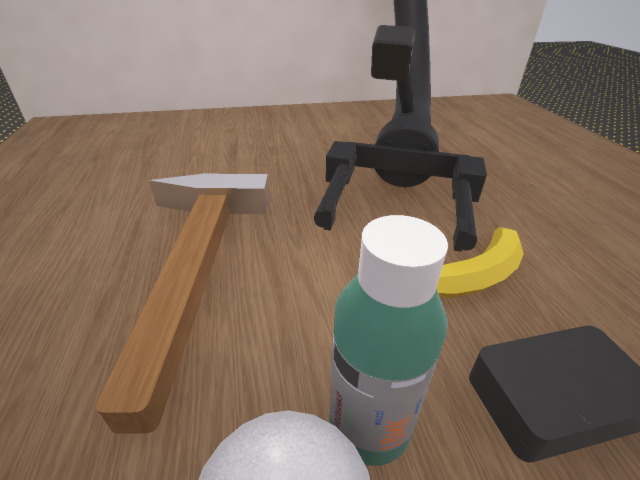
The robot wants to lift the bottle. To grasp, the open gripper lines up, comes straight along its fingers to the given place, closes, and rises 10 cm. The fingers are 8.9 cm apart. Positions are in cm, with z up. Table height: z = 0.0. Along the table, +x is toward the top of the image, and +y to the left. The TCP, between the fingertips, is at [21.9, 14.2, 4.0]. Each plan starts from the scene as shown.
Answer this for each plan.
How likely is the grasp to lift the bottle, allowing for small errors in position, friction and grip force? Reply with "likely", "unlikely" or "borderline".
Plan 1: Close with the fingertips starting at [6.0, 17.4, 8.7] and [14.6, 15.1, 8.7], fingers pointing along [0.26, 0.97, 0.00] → likely
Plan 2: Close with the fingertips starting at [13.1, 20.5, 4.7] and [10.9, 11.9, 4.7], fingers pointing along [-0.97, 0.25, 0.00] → unlikely
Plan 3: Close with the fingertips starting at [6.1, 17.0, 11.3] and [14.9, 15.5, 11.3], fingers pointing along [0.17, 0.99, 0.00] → borderline
